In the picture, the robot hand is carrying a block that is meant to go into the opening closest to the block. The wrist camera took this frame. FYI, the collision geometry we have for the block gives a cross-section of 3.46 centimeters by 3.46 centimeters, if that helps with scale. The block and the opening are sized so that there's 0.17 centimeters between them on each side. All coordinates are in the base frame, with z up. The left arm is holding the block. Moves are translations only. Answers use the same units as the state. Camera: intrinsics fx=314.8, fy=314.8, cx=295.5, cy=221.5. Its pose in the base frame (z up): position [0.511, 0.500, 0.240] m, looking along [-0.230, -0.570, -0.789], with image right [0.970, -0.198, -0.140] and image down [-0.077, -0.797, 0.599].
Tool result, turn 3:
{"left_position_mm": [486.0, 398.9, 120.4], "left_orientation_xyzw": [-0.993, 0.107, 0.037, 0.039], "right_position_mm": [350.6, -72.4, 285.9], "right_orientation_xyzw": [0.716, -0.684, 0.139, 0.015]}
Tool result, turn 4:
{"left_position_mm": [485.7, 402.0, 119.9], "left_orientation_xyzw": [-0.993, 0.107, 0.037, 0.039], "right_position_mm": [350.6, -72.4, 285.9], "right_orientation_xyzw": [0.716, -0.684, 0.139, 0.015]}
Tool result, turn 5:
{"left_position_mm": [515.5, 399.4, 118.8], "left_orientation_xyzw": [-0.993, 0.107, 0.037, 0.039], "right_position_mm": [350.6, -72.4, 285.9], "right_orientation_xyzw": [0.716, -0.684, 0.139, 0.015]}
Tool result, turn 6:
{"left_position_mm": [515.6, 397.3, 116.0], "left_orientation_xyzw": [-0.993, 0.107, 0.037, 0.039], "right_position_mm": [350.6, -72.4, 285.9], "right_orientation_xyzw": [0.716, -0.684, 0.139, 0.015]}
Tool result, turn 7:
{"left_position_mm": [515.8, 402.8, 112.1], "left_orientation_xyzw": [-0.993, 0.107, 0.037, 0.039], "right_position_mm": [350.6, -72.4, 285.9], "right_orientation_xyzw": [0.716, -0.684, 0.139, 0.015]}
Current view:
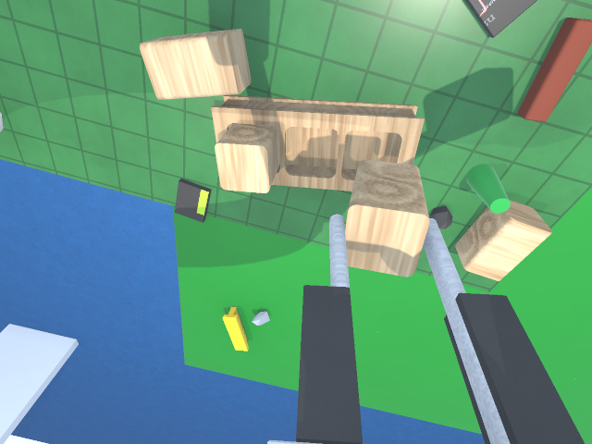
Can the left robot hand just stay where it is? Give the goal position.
[515.8, 402.8, 112.1]
